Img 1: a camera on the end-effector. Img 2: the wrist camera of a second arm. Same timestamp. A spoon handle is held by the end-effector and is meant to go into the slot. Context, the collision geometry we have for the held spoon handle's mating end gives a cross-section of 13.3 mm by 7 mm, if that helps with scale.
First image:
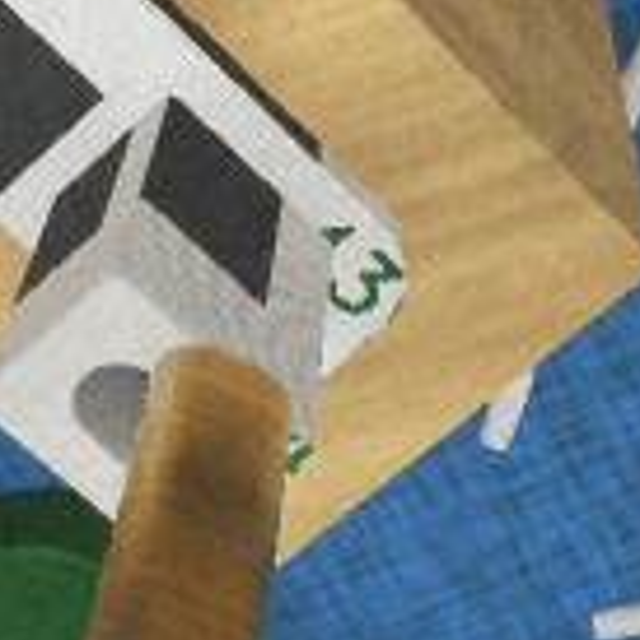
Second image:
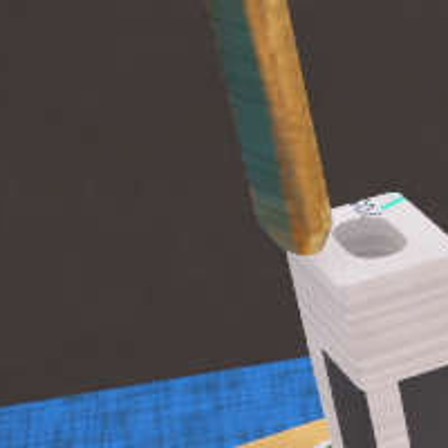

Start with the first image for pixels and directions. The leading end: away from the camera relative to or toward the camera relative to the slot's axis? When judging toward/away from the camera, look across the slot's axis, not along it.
Toward

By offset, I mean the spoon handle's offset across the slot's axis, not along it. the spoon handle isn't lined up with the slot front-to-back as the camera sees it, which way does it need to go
back, away from the camera

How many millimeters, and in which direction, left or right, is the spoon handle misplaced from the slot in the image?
6 mm, right

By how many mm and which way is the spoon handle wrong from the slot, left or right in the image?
6 mm right

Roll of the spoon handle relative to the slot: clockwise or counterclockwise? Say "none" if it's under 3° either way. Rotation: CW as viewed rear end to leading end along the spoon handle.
Counterclockwise

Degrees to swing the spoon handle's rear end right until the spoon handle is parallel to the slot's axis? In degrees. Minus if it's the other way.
0
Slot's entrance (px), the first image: (145,427)
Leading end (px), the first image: (226,372)
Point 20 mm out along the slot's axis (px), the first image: (116,546)
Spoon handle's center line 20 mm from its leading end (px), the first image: (205,489)
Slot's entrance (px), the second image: (369,237)
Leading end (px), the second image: (300,246)
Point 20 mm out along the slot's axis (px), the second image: (343,108)
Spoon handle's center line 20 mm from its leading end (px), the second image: (271,115)
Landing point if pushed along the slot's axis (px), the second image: (302,255)
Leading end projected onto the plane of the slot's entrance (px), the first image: (228,364)

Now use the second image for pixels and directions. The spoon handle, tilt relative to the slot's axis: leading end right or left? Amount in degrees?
0°
